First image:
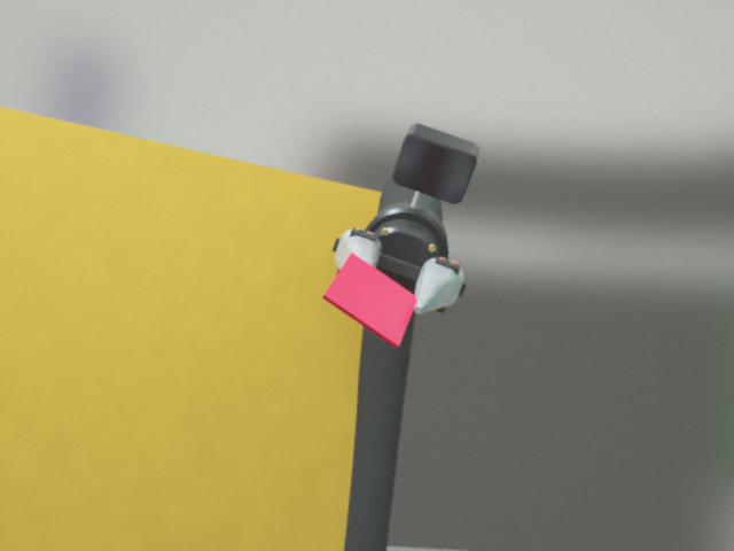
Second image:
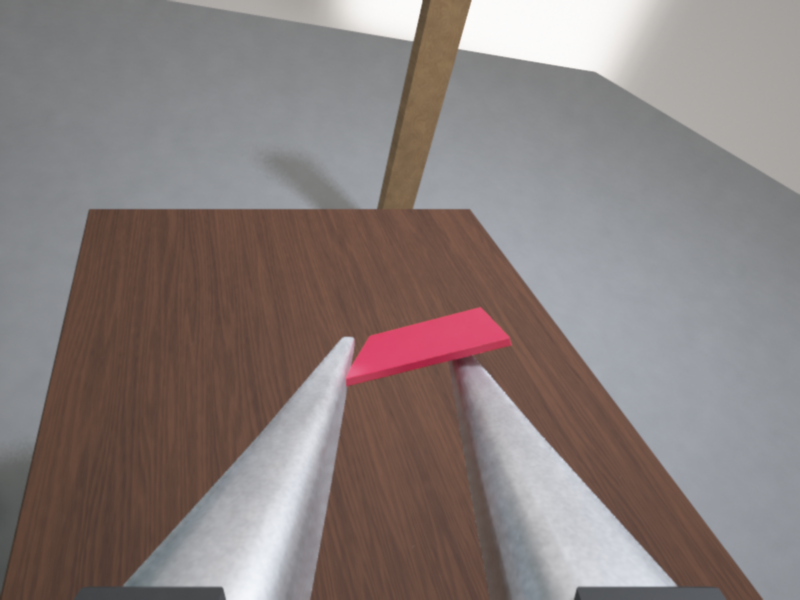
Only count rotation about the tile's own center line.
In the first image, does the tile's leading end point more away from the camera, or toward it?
toward
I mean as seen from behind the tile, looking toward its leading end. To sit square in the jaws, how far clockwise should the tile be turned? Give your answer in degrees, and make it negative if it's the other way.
15
